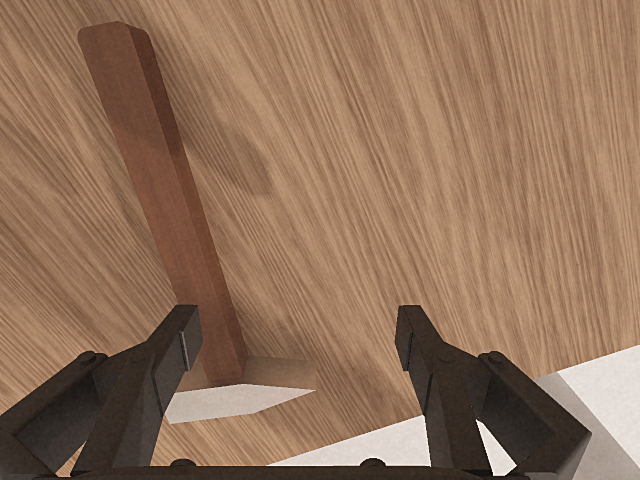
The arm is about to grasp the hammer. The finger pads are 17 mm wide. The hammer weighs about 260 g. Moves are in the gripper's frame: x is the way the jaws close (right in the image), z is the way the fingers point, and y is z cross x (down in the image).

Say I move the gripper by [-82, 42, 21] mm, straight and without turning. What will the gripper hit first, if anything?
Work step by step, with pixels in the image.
Path of the gripper's tip: [298, 323] to [132, 368]
Height above the table: 47 mm to 26 mm
Nothing is in the way.
Answer: Nothing
